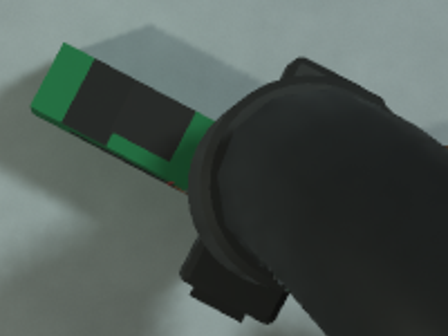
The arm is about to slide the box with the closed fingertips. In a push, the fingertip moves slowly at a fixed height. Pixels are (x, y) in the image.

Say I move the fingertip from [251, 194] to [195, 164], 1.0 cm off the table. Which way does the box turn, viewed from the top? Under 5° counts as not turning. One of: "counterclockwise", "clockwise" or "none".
none
